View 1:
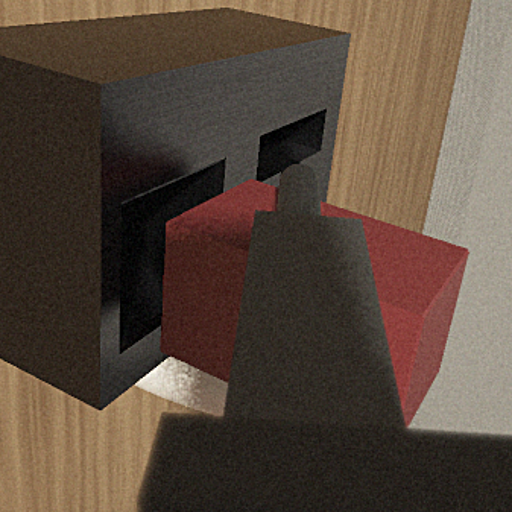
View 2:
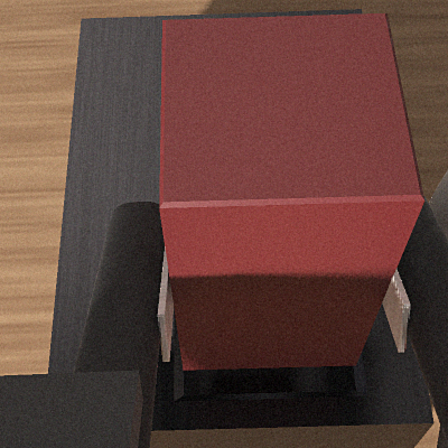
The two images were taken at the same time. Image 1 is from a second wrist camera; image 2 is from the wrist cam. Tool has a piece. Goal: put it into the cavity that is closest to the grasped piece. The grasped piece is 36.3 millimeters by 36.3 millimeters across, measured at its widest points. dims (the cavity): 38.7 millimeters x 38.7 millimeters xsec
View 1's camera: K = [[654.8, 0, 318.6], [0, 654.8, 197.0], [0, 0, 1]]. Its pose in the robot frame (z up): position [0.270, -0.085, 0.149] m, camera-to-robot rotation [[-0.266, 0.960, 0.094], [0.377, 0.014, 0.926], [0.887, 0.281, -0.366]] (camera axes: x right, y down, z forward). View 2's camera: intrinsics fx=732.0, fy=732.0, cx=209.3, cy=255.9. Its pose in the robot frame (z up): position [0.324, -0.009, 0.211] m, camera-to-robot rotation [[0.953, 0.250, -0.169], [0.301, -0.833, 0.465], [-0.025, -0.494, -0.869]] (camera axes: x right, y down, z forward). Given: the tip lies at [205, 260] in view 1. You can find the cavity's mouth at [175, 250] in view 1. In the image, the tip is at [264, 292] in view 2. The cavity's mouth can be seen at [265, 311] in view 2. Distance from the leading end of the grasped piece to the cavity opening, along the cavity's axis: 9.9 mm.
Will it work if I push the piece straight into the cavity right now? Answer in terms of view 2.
Yes. It's lined up and straight, so guide it straight in.
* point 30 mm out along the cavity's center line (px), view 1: [271, 287]
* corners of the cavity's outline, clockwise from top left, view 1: [127, 207], [221, 165], [212, 283], [124, 344]
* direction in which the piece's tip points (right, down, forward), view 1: [-0.89, -0.28, 0.36]
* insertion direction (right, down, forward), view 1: [-0.89, -0.28, 0.37]
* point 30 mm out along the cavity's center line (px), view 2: [271, 246]
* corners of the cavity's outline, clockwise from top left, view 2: [182, 242], [338, 237], [357, 387], [183, 392]
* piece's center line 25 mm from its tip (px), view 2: [270, 233]
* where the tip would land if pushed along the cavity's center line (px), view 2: [262, 311]
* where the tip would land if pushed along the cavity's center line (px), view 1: [175, 248]

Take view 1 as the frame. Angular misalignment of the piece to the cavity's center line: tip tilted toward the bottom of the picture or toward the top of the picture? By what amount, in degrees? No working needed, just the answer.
0°

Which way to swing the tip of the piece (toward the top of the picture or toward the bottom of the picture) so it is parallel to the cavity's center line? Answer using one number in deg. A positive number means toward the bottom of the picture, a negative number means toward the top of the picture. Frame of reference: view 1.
0

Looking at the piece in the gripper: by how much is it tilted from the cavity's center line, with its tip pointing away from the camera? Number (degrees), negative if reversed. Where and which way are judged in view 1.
0

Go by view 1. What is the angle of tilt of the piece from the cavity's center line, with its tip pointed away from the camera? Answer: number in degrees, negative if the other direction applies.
0
